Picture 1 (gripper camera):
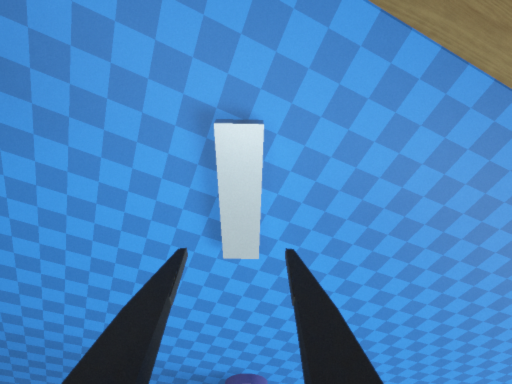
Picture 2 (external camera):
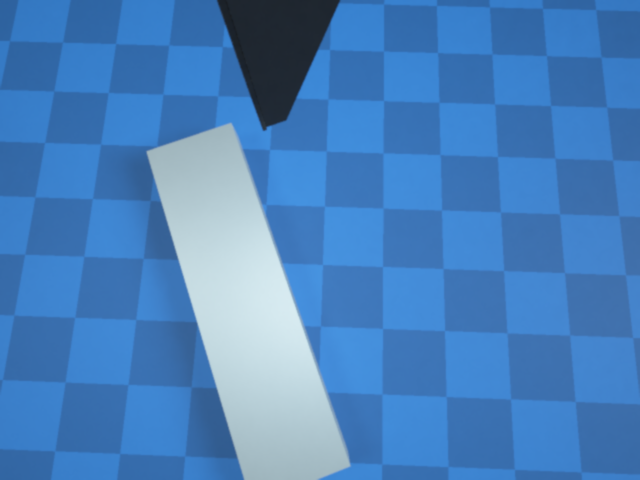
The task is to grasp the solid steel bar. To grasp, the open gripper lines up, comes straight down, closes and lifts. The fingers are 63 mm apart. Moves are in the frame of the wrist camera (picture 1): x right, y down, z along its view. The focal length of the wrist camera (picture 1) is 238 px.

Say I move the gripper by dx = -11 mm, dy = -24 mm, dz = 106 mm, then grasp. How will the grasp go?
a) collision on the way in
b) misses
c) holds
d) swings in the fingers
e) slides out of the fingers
c
